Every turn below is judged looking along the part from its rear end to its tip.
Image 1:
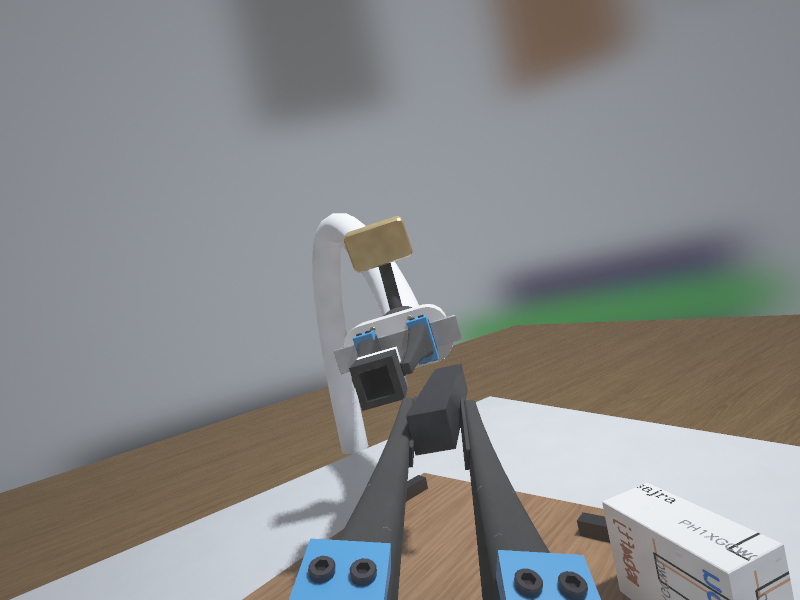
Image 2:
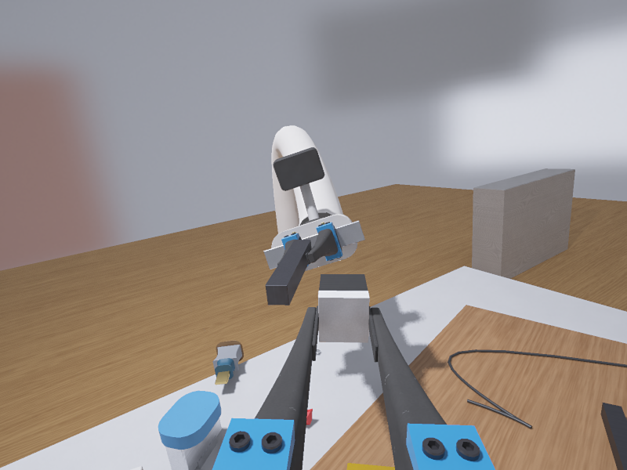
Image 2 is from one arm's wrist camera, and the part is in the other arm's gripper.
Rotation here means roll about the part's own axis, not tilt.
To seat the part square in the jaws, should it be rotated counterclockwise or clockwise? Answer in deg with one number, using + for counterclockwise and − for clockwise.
-15

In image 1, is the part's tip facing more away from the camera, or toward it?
away

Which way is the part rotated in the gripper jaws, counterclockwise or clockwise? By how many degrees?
15 degrees counterclockwise
